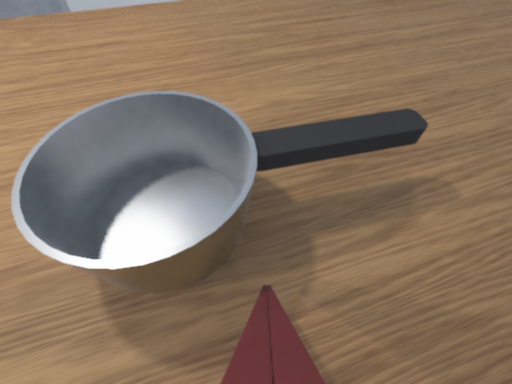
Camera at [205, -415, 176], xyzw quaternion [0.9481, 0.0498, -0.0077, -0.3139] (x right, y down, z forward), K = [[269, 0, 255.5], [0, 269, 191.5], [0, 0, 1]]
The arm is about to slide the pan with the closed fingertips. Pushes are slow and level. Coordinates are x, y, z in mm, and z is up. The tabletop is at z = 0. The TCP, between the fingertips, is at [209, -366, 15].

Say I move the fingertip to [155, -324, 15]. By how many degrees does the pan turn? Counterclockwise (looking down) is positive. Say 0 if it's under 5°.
0

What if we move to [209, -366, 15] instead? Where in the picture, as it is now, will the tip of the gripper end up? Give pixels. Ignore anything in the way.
[266, 290]

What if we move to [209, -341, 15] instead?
[269, 250]
